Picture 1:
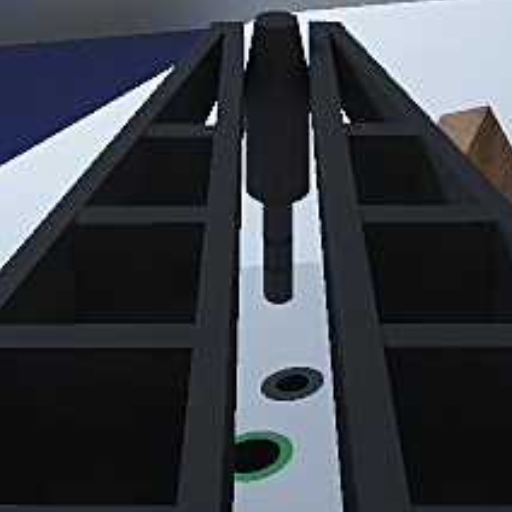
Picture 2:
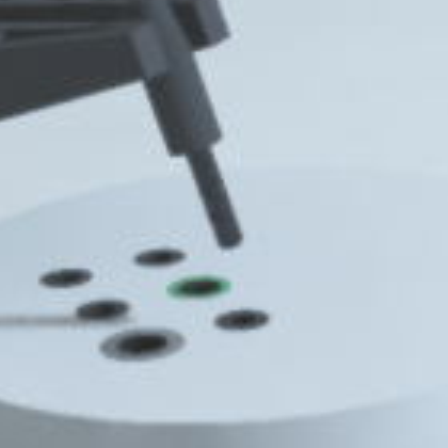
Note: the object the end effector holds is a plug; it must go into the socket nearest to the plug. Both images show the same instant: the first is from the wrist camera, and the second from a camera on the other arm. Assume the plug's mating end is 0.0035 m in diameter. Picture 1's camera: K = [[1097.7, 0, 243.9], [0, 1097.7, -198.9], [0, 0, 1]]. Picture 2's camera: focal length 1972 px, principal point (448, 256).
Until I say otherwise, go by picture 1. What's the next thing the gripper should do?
Tilt the plug's top 8 degrees left and 14 degrees to the far side, pivoting on its lower end. Move the plug 0.7 mm to the far side. Then push it straight in.
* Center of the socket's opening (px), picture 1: (292, 383)
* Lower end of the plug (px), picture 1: (278, 297)
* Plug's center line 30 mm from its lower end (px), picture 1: (276, 54)
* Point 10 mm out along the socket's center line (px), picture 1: (278, 297)
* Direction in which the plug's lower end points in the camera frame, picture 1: [0.01, 0.98, 0.20]
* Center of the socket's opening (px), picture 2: (242, 320)
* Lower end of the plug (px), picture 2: (232, 246)
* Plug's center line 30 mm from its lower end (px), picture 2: (153, 27)
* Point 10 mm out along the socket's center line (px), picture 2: (237, 248)
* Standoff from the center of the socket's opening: 10.2 mm
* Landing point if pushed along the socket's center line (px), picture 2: (238, 319)
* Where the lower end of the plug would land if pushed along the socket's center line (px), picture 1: (293, 386)
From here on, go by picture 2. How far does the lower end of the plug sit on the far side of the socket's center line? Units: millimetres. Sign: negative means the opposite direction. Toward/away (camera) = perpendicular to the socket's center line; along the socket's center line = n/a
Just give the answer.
0.5
